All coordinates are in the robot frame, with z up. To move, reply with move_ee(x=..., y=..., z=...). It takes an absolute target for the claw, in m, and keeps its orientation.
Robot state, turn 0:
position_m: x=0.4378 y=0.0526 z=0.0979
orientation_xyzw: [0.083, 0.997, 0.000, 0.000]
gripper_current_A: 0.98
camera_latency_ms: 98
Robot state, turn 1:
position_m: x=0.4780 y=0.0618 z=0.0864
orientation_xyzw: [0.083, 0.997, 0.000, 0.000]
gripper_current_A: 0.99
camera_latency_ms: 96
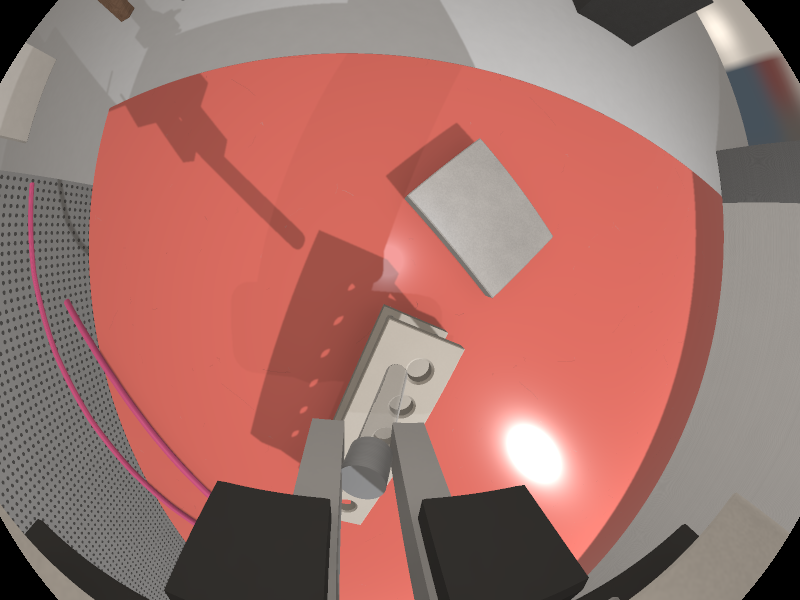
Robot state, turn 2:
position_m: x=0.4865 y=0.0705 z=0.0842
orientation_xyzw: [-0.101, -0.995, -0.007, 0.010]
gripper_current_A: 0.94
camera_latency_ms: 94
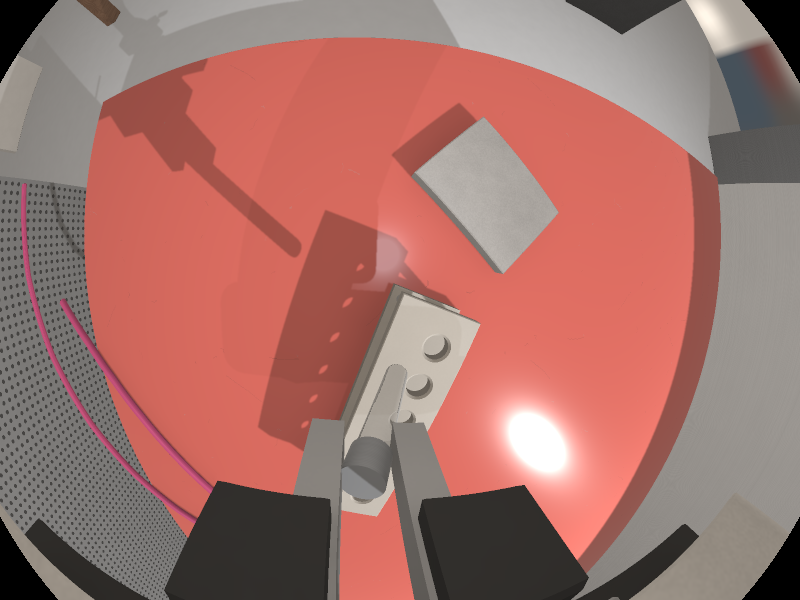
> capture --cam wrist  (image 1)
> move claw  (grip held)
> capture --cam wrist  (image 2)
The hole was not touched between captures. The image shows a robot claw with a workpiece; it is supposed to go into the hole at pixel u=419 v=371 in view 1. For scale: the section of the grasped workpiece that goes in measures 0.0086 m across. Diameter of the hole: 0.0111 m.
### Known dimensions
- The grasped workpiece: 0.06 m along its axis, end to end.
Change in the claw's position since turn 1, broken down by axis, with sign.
x=0.0085 y=0.0087 z=-0.0022
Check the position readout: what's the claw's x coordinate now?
0.4865 m
